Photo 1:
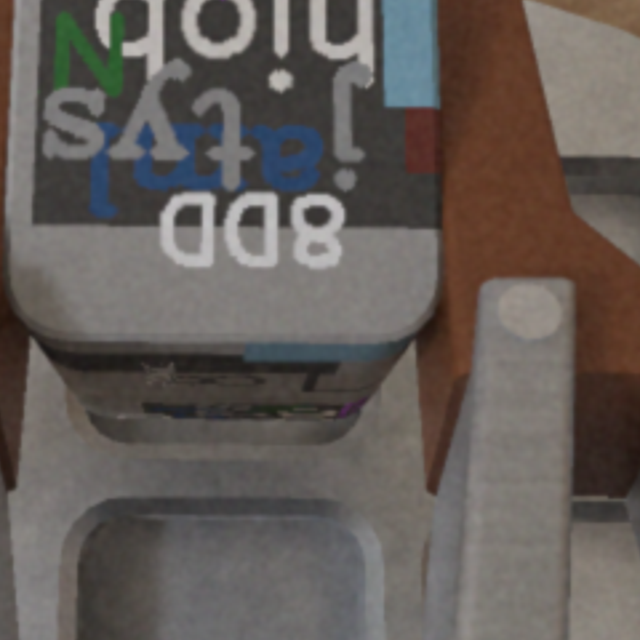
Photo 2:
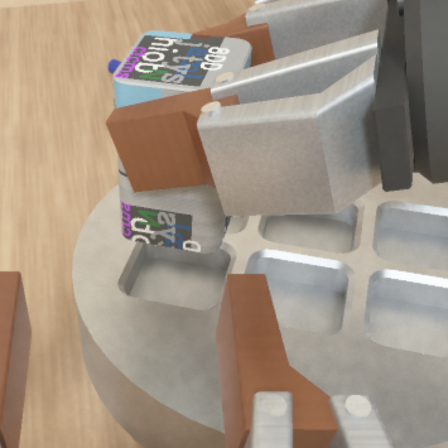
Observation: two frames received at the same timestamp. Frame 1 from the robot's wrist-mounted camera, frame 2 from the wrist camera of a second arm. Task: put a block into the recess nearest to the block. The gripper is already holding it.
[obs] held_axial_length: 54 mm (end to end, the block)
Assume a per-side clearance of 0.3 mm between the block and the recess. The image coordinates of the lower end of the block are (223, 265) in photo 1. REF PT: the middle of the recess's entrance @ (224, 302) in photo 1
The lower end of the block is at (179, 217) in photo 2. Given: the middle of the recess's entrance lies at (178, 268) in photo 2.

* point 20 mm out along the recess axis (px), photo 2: (179, 223)
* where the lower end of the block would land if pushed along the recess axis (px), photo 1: (222, 303)
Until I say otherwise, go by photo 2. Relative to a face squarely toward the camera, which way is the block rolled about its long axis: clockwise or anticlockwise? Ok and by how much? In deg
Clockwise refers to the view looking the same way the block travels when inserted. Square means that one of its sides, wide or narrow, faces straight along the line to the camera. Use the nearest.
clockwise, 14°
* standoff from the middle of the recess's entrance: 23 mm
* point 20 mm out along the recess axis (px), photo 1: (225, 269)
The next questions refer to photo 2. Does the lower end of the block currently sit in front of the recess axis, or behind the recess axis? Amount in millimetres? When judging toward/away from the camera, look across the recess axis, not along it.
0 mm
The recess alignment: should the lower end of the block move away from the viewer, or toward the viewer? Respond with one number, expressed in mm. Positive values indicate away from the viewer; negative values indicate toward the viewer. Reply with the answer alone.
0
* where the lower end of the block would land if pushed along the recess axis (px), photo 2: (178, 268)
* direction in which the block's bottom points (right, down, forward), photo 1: [-0.01, 0.26, 0.96]
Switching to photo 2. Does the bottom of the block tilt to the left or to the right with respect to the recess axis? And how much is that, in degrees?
0°
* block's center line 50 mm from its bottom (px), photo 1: (224, 140)
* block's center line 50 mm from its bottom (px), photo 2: (183, 73)
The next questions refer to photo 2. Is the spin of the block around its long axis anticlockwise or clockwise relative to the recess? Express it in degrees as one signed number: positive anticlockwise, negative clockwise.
0
